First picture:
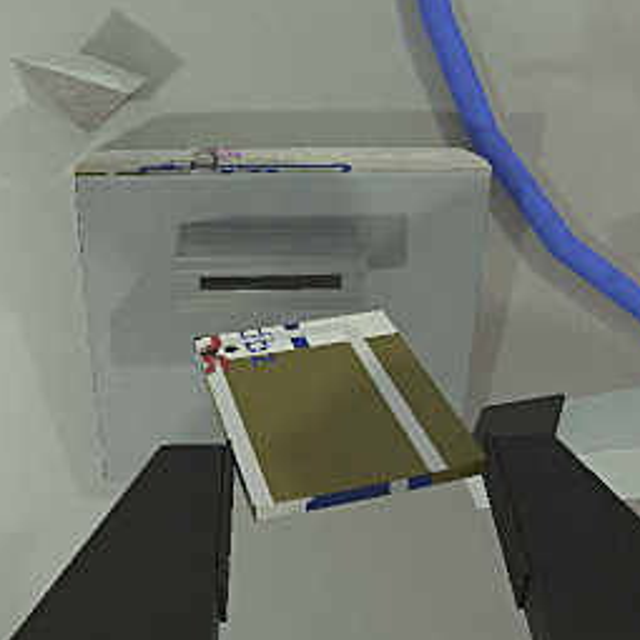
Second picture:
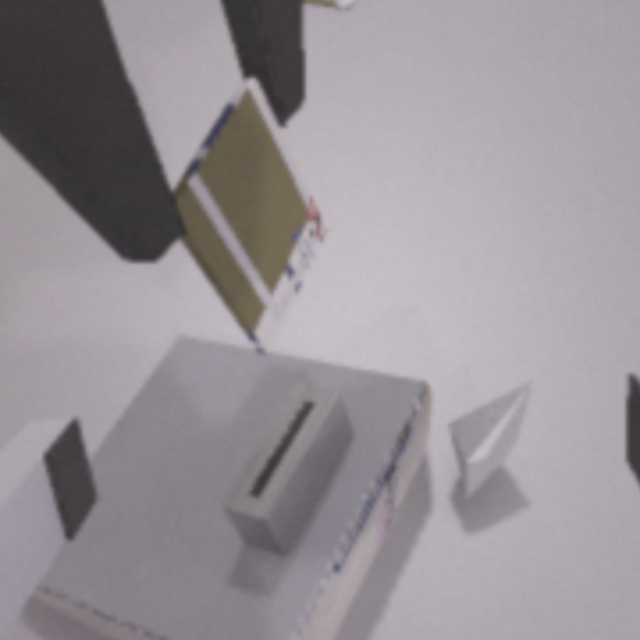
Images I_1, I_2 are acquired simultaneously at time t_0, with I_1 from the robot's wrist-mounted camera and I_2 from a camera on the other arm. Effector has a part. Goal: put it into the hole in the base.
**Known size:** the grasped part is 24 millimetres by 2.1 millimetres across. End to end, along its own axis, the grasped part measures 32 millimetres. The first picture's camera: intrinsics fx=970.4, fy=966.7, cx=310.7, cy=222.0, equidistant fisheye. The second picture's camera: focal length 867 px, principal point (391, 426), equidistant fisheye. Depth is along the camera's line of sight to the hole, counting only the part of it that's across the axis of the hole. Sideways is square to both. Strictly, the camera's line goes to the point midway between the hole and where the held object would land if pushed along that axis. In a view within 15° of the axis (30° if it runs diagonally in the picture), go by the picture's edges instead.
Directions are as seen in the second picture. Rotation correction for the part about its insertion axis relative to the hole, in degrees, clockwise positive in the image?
+2

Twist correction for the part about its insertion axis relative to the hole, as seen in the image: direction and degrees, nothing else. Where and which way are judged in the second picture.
clockwise 2°

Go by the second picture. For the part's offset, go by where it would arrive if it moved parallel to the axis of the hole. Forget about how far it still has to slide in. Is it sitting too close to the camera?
Yes

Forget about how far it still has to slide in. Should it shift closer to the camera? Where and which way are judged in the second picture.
No

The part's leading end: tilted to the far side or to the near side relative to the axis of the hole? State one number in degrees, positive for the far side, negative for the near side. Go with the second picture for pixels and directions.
8

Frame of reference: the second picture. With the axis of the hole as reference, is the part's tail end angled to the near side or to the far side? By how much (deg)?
Near side, 8°

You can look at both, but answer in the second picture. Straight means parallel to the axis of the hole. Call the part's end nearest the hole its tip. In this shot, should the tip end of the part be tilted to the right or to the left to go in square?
It should be tilted to the left.

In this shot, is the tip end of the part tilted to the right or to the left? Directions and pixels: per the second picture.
It's tilted to the right.
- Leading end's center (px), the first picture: (290, 330)
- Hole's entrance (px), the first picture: (271, 283)
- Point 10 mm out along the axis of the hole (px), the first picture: (274, 312)
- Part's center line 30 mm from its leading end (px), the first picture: (368, 478)
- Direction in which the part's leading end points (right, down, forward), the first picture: [-0.28, -0.40, 0.88]
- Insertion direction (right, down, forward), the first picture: [-0.09, -0.41, 0.91]
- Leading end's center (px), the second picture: (294, 289)
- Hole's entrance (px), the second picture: (281, 446)
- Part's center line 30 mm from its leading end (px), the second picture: (215, 150)
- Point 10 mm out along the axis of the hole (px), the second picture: (266, 414)
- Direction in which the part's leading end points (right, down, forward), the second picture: [0.26, 0.48, 0.84]
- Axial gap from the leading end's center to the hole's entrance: 44.7 mm
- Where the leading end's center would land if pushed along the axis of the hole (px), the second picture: (358, 465)
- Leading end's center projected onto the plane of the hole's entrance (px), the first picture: (271, 191)

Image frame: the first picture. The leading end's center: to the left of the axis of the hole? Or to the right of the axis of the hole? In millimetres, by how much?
Right, 1.9 mm

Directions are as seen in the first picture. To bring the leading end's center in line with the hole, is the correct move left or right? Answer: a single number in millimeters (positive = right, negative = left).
-1.9
